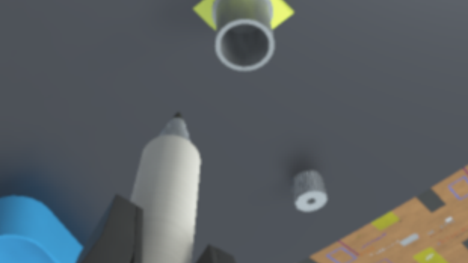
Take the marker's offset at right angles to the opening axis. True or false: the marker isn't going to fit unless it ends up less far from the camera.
True

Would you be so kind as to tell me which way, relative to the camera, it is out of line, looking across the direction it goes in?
Away from the camera

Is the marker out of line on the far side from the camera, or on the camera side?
On the far side from the camera, 5.3 mm.

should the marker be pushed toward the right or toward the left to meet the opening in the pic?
toward the right

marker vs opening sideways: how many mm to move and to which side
25.9 mm, right

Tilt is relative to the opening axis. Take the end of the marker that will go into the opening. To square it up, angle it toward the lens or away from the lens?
Toward the lens
